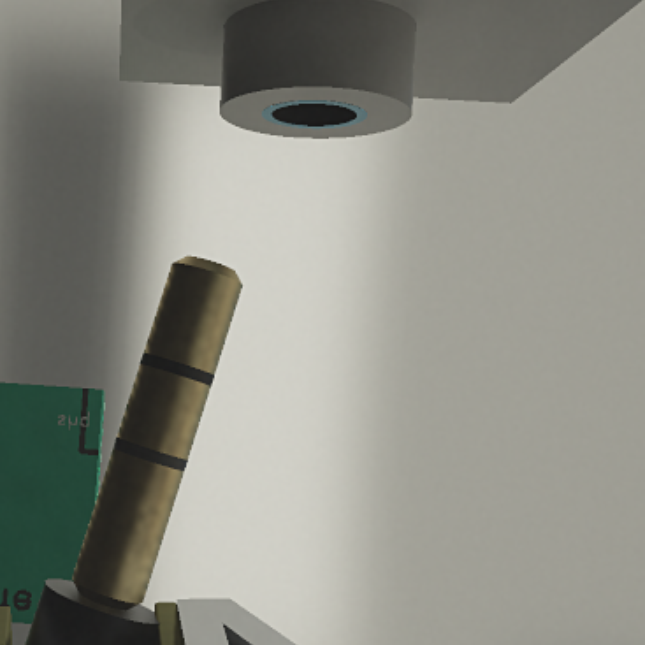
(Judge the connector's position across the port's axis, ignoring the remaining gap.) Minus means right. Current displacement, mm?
7.9 mm
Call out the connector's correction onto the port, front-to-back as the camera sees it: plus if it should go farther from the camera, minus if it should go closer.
-2.9 mm
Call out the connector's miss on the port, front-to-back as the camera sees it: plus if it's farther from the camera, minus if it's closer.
+2.9 mm
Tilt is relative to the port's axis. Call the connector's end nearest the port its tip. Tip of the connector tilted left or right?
Right
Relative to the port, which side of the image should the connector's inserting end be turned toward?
Left
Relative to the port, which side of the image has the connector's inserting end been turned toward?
Right
